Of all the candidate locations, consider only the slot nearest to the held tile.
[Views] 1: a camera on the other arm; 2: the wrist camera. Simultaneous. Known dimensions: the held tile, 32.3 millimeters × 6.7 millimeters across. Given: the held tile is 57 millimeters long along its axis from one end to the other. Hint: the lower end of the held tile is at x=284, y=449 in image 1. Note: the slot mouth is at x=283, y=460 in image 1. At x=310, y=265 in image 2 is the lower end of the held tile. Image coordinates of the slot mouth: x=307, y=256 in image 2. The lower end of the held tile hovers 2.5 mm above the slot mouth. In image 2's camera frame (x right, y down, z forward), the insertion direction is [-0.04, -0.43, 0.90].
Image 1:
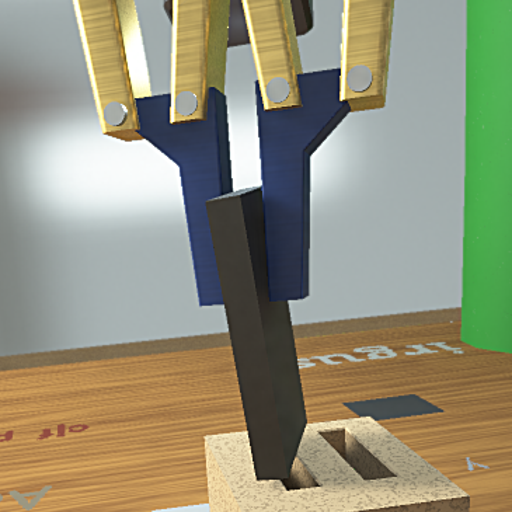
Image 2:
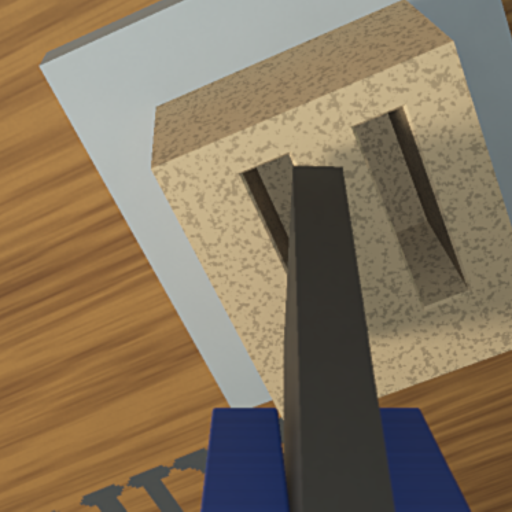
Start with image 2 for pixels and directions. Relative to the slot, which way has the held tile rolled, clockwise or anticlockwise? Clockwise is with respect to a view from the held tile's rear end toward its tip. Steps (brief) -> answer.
Across its tip, its midline runs from x=287, y=264 to x=334, y=266
Matched to the slot, that would run from x=289, y=272 to x=332, y=258
So it's rolled about 24° clockwise
=> Clockwise
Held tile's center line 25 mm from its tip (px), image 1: x=266, y=343
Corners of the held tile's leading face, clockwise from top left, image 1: x=280, y=425, x=307, y=422, x=288, y=479, x=256, y=481
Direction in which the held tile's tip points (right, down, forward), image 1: [0.19, 0.94, 0.28]
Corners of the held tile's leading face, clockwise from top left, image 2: x=292, y=164, x=342, y=166, x=326, y=353, x=283, y=351
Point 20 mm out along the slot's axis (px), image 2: x=330, y=339
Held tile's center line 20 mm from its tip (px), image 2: x=316, y=356
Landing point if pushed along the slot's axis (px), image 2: x=308, y=256
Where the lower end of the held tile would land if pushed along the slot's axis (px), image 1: x=284, y=459
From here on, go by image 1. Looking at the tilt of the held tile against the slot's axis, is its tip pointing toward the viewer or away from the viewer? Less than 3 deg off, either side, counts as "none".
none
